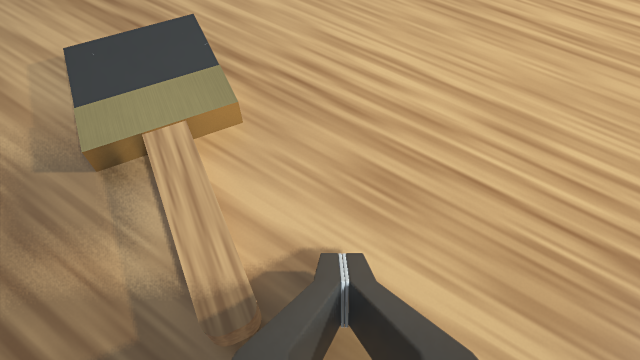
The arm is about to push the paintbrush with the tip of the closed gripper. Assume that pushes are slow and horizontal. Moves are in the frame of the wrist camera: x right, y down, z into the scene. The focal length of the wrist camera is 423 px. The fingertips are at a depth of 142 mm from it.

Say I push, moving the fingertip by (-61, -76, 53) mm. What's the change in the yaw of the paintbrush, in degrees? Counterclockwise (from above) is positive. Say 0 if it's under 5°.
17

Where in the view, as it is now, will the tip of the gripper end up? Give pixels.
(202, 83)

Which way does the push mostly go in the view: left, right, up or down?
up
